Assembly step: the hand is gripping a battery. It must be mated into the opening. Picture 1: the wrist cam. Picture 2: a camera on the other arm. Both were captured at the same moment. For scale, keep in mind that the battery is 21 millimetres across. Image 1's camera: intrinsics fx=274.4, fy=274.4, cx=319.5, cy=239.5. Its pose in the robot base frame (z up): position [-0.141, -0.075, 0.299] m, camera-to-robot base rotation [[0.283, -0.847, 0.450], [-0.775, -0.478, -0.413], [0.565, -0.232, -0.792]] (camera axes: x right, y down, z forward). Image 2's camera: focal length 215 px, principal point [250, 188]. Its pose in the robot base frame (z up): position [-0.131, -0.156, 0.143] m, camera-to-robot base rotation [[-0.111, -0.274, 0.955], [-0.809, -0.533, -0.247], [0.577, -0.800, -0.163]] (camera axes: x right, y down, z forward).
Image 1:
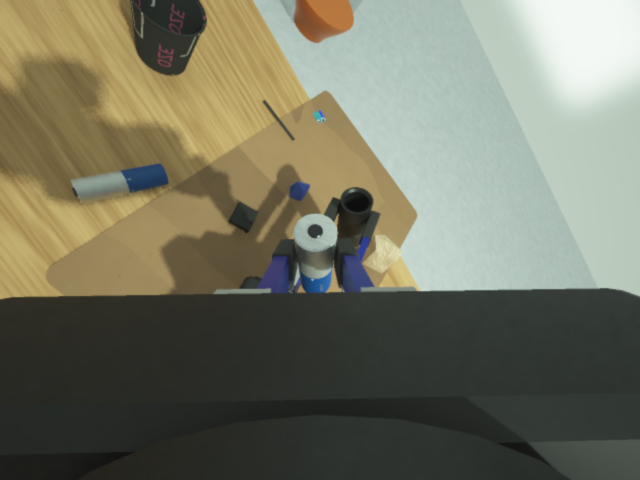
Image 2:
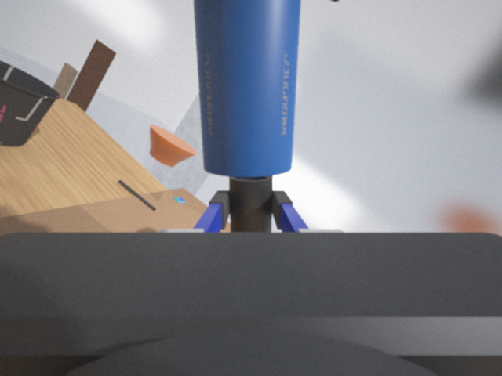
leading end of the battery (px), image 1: [315, 281]
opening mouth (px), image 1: [356, 200]
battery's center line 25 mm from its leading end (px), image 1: [315, 267]
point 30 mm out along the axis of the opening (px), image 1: [361, 178]
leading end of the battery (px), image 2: [247, 168]
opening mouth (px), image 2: [250, 175]
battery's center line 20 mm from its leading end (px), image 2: [247, 77]
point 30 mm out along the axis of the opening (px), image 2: [250, 131]
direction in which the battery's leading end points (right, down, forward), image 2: [0.00, 0.96, 0.28]
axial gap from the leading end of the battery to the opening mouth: 23.1 mm
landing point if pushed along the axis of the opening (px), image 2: [248, 252]
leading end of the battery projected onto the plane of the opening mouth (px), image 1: [316, 291]
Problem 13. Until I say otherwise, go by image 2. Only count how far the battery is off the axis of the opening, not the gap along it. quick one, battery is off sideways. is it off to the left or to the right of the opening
to the left
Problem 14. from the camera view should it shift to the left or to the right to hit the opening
to the right
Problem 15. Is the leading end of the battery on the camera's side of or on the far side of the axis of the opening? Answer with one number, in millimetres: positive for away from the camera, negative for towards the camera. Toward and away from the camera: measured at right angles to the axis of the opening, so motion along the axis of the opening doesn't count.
-94.0
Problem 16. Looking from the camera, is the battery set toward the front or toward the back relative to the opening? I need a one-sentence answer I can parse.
It is set toward the front.
